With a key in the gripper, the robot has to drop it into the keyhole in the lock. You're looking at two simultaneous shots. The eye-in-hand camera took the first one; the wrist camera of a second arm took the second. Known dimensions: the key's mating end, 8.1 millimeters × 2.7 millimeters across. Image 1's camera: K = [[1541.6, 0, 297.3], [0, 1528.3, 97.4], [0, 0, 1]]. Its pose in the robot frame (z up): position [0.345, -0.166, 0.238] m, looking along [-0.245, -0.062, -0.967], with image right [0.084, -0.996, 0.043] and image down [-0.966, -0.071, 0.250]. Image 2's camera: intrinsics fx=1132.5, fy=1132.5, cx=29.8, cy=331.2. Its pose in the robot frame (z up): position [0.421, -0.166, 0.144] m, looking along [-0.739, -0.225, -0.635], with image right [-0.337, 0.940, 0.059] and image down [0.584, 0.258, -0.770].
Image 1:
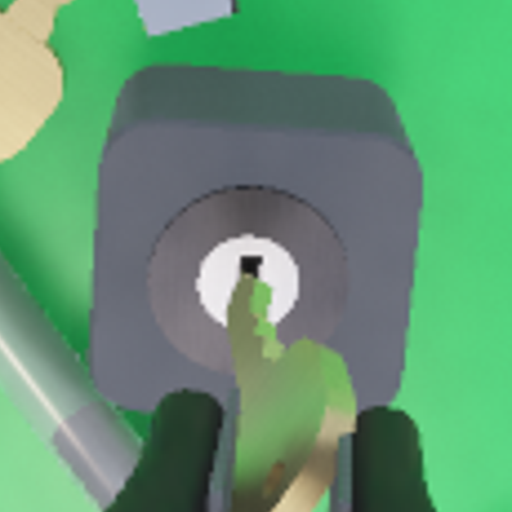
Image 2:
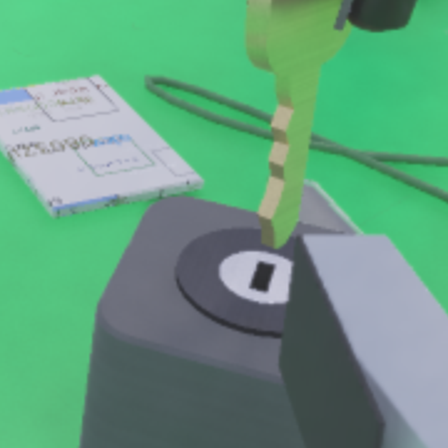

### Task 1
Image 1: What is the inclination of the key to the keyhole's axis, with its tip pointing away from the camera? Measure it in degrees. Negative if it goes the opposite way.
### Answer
-7
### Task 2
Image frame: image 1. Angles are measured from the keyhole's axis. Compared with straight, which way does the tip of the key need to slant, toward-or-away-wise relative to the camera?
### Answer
Away from the camera
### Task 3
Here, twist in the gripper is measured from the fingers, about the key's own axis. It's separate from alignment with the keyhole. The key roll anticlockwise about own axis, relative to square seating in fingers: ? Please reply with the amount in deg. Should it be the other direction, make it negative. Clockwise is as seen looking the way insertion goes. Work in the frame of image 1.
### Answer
-28
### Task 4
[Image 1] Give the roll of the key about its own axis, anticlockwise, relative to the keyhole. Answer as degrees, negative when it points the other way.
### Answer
-27
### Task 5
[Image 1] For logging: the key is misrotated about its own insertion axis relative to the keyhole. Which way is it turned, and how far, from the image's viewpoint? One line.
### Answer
clockwise 27 degrees
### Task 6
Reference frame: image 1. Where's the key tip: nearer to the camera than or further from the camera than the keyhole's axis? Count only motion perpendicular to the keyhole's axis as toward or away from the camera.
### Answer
Nearer
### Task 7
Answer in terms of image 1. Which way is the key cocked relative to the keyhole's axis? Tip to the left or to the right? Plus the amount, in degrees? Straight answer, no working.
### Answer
Left, 5°
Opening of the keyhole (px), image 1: (248, 283)
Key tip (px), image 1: (247, 283)
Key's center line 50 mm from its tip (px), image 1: (292, 505)
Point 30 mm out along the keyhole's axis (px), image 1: (251, 373)
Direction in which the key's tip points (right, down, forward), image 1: [-0.13, -0.35, 0.93]
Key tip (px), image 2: (273, 243)
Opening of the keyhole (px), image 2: (262, 276)
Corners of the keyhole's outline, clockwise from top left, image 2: (258, 260), (276, 265), (267, 293), (248, 288)
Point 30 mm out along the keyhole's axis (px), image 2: (301, 113)
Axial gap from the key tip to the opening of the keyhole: 9.1 mm
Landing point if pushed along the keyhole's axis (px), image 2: (262, 290)
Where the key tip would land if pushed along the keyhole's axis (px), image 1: (246, 259)
